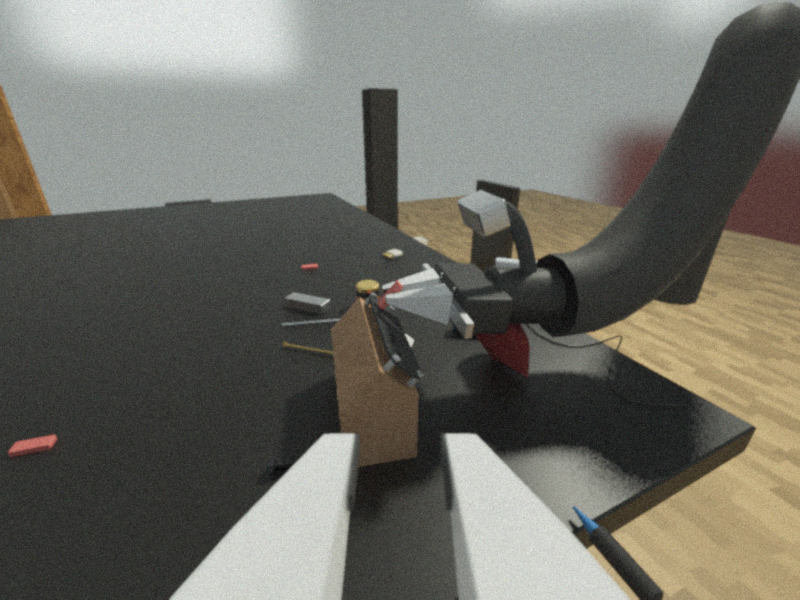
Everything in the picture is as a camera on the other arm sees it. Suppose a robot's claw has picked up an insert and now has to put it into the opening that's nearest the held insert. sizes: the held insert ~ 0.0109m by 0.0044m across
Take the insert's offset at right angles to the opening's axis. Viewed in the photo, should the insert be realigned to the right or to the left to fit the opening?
Right

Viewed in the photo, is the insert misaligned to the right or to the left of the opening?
Left

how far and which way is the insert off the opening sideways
5.3 mm left
